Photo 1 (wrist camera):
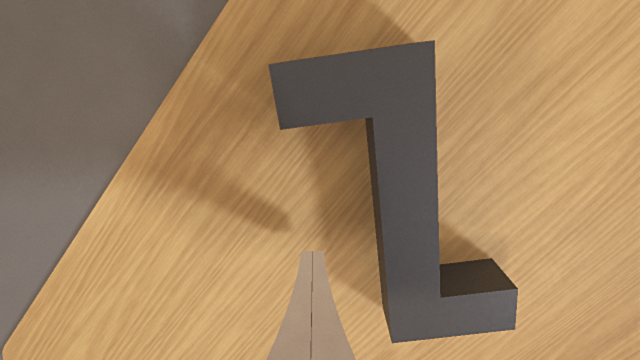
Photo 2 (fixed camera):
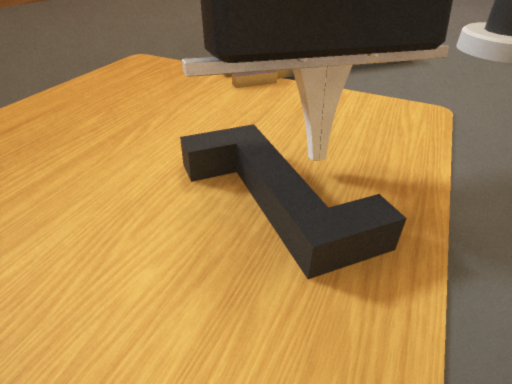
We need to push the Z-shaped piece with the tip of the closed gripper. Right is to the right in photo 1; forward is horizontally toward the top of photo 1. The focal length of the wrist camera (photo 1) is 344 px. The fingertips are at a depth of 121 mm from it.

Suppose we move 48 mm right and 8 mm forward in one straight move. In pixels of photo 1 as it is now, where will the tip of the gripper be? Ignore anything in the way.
(453, 236)

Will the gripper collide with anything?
Yes.
